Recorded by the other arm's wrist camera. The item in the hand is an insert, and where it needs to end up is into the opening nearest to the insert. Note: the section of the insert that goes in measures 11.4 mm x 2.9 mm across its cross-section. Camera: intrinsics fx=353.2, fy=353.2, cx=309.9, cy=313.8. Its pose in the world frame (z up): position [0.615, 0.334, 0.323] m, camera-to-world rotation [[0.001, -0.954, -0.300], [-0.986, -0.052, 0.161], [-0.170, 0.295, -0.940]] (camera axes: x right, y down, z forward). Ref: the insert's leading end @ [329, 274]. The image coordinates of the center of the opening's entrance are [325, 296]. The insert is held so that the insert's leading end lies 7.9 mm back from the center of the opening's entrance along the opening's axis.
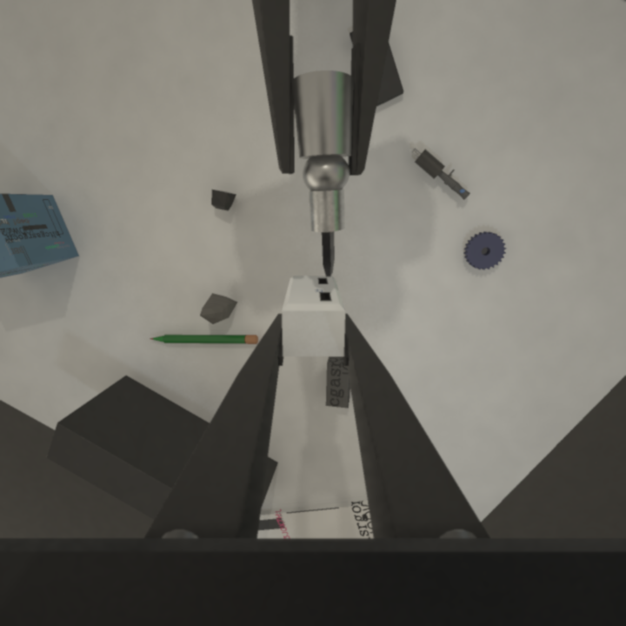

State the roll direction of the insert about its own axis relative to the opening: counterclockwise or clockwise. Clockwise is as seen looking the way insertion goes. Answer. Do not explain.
clockwise
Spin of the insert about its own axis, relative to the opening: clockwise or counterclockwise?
clockwise
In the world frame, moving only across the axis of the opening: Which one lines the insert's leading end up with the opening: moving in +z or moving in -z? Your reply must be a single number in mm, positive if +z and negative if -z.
1.1
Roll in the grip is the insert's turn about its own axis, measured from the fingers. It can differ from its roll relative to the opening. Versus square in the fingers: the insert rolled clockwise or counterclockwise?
clockwise
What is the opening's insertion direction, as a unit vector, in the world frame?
[-1.00, 0.00, -0.01]
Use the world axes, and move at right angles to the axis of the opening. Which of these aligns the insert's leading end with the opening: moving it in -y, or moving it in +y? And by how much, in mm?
1.3 mm +y
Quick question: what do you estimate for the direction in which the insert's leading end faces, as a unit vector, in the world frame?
[-1.00, -0.04, -0.06]
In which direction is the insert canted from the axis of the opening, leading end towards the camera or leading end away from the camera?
away
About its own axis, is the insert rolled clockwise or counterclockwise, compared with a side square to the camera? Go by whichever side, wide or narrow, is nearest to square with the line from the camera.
clockwise
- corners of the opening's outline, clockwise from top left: [319, 292], [329, 292], [331, 301], [320, 301]
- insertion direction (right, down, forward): [0.00, 0.95, 0.31]
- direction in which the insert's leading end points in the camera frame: [0.05, 0.94, 0.35]
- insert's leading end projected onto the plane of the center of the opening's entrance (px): [329, 295]
